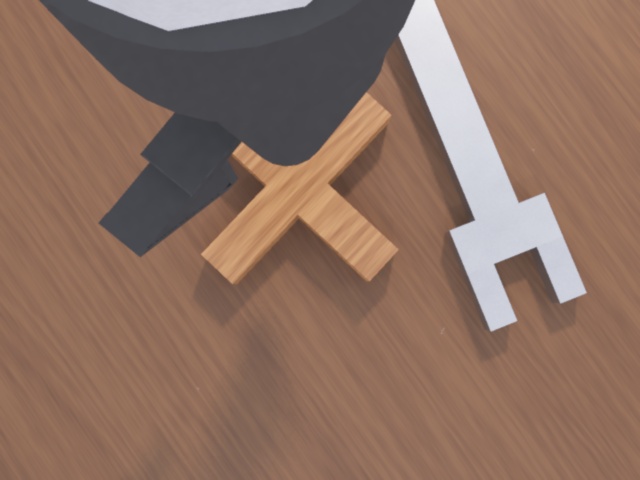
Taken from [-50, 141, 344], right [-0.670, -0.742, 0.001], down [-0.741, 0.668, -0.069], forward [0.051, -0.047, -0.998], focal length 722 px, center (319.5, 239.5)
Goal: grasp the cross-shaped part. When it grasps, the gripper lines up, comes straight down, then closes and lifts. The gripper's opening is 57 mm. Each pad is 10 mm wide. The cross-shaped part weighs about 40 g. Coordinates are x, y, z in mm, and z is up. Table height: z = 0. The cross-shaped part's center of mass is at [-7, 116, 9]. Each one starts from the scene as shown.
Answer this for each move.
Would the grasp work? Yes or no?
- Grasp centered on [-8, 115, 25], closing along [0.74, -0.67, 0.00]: No
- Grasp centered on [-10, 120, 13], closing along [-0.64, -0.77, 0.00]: Yes
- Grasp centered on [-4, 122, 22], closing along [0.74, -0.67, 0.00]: No
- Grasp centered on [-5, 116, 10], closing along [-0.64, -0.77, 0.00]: Yes
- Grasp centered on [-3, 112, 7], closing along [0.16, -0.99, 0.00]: No
